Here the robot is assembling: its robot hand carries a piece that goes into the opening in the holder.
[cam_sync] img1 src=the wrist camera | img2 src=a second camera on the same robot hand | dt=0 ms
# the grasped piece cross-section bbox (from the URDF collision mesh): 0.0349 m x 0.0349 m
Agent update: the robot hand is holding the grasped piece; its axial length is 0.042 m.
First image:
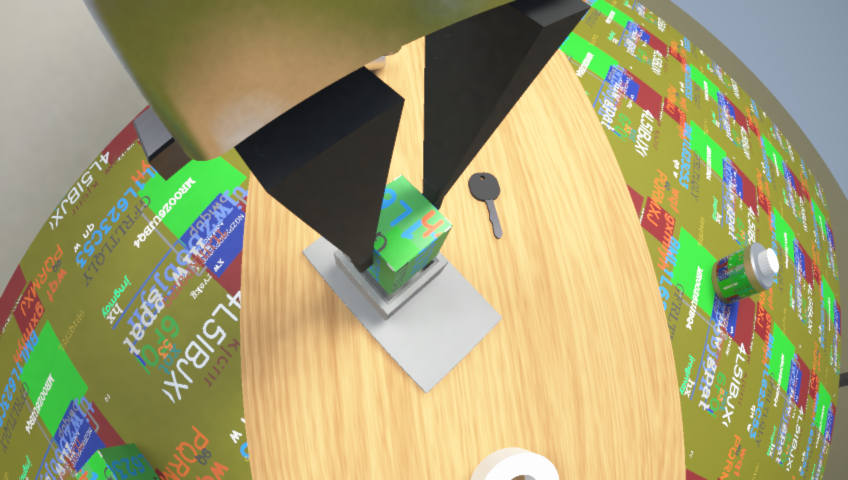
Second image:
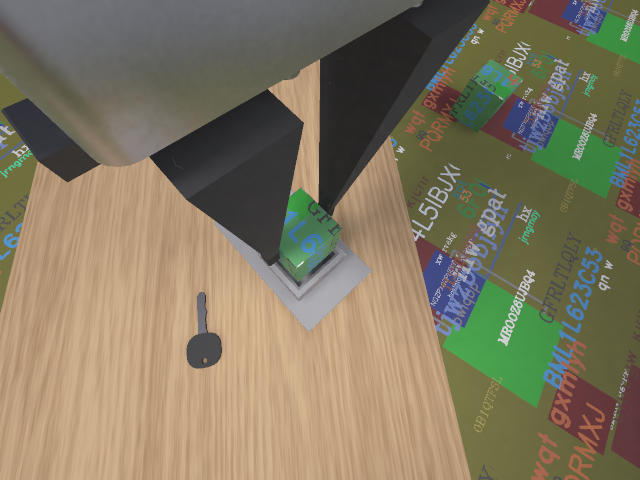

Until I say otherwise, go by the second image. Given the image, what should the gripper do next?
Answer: It's lined up and straight, so push it straight in.
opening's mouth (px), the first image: [391, 257]
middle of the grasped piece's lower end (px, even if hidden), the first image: [392, 252]
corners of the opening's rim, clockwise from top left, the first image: [346, 253], [394, 217], [435, 260], [388, 300]
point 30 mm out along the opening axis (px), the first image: [395, 237]
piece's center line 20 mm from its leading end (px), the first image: [395, 238]
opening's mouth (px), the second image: [300, 251]
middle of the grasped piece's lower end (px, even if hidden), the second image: [300, 247]
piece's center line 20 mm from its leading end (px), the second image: [299, 238]
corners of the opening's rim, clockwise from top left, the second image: [265, 250], [302, 219], [335, 253], [298, 286]
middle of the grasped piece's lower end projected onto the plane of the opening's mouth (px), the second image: [300, 251]
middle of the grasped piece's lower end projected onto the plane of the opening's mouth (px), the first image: [391, 258]
